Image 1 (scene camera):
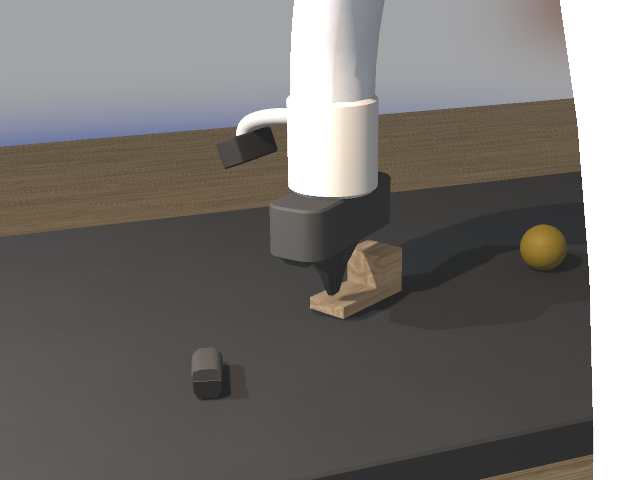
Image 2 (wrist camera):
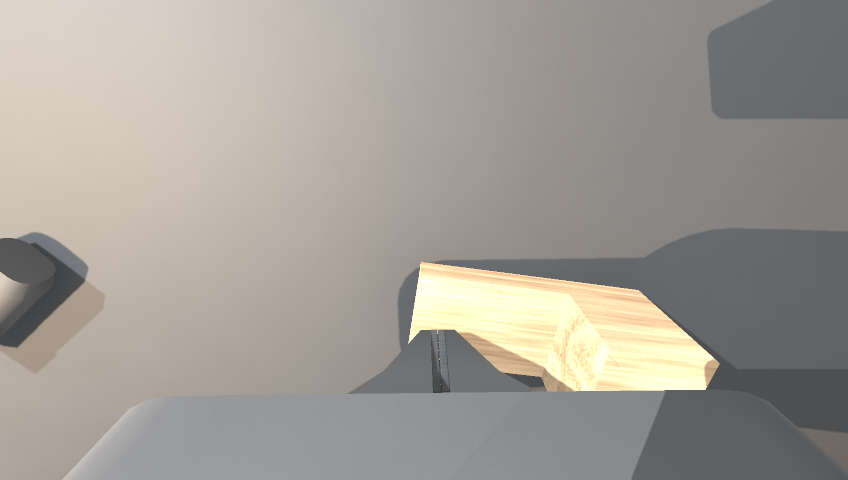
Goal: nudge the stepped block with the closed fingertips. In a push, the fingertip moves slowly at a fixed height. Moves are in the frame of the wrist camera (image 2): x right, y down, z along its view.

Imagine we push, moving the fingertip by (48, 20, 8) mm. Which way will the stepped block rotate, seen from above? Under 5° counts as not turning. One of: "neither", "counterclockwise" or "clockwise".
counterclockwise

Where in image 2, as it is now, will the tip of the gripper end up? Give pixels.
(569, 382)

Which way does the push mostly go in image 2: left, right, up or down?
right
